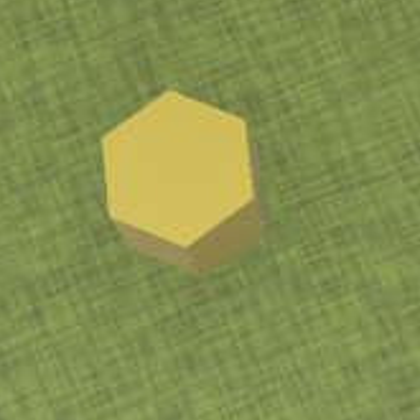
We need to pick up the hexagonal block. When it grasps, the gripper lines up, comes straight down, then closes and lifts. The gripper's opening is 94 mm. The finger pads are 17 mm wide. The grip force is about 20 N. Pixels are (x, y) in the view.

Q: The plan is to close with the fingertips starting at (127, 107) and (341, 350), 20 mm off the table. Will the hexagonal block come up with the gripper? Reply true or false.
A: true
